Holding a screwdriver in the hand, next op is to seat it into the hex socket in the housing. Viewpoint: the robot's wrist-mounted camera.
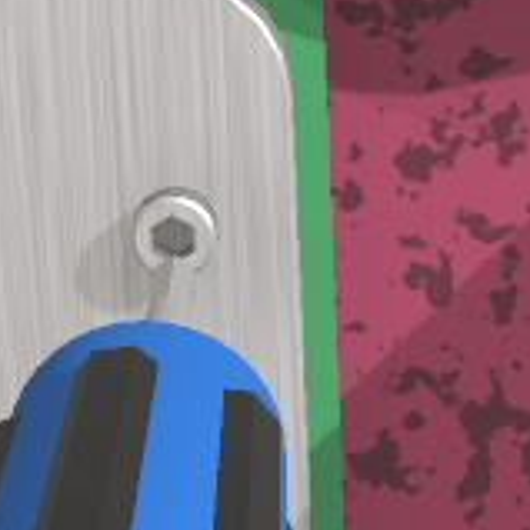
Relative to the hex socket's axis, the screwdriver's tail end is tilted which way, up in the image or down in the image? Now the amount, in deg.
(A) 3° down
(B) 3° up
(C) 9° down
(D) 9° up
A
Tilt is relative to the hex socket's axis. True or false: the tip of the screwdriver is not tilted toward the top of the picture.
False
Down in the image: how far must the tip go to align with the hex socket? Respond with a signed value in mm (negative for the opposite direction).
-0.5
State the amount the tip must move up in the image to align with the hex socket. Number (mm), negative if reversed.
0.5
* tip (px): x=175, y=274
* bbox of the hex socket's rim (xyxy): [150, 216, 195, 262]
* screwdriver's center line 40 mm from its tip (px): x=141, y=485
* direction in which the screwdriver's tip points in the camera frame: [0.00, -0.32, 0.95]
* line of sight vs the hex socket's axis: 13°
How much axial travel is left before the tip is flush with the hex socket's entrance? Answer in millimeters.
Can't tell exactly from nearly end-on: probably 3 to 21 mm. A side view would settle it.
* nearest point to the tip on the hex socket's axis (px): x=165, y=268
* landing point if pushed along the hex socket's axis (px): x=183, y=245
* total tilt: 3°
